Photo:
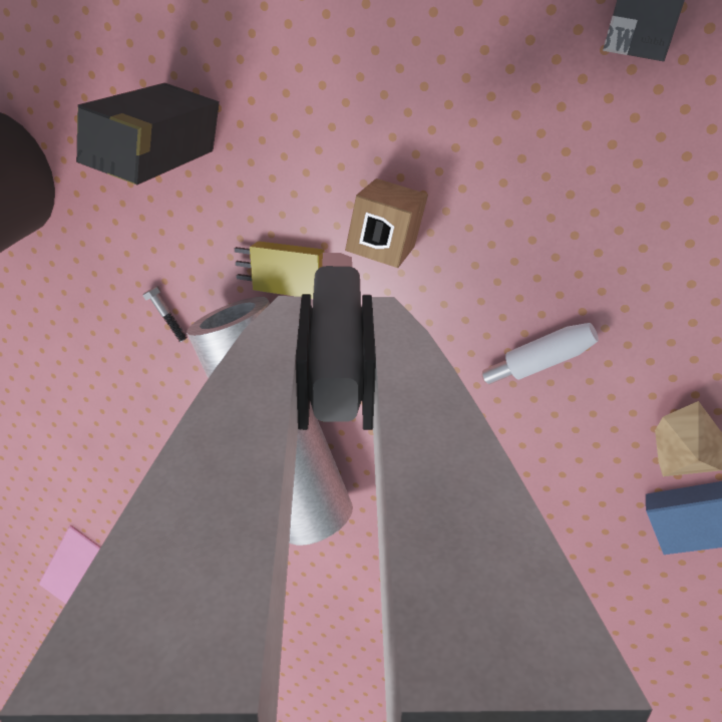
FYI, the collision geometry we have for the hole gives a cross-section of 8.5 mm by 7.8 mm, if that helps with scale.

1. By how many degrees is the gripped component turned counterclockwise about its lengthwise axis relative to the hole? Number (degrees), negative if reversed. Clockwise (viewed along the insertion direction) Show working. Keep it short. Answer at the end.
Across its tip, its midline runs from (323, 266) to (351, 266)
Matched to the hole, that would run from (323, 264) to (351, 268)
So it's rolled about 10° counterclockwise
=> +10

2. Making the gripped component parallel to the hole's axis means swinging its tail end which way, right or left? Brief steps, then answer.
Tip at (337, 266)
50 mm back along its center line: (335, 387)
If it were straight, that would be at (248, 357)
The difference has a component of 80.3 px right
At about 4.79 px/mm, that's 80.3 / 4.79 = 16.8 mm
Its tail end leans asin(16.8 / 50) = 20° that way, so its tip points left
=> left

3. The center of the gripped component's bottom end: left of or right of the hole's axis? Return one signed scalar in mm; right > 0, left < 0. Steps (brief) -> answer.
Tip at (337, 266), hole at (377, 232)
Gap along the axis ≈ 36.0 mm
Pushed straight in, it lands at (379, 223)
Its miss has a component of 2.5 px right
Scale that way ≈ 3.24 px/mm
Offset = 2.5 / 3.24 = 0.8 mm
=> +0.8

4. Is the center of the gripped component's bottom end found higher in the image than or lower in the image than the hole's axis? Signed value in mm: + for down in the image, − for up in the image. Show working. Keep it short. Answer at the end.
Tip at (337, 266), hole at (377, 232)
Gap along the axis ≈ 36.0 mm
Pushed straight in, it lands at (379, 223)
Its miss has a component of 9.5 px up in the image
Scale that way ≈ 3.24 px/mm
Offset = 9.5 / 3.24 = 2.9 mm
=> -2.9

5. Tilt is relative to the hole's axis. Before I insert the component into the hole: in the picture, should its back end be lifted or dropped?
Lifted

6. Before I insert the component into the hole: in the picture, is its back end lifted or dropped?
Dropped
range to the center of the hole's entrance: 21.5 cm
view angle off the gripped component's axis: 28°
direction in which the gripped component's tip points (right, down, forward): [-0.02, -0.57, 0.82]
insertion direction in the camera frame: [0.32, -0.45, 0.83]
